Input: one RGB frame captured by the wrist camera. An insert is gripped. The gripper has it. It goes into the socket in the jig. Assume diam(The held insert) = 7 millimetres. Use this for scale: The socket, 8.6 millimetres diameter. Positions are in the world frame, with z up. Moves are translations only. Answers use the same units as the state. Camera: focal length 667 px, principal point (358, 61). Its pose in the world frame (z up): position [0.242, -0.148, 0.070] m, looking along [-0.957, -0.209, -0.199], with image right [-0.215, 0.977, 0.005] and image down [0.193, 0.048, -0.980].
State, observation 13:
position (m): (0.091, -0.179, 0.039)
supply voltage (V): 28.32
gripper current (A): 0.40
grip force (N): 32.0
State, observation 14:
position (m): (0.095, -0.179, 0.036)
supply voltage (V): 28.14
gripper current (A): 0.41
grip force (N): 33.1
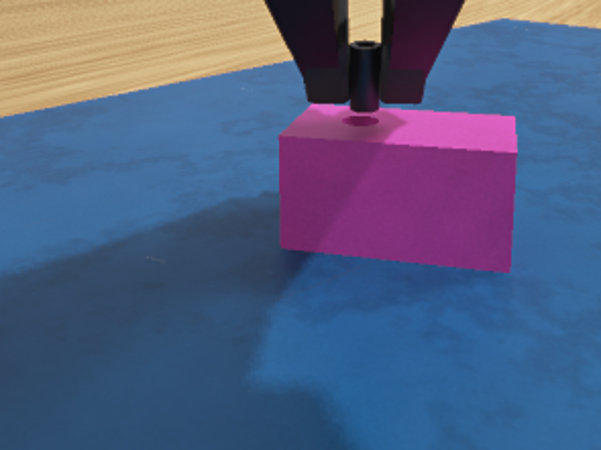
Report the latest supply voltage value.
28.14 V
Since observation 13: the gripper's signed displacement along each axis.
(0.004, 0.000, -0.003)
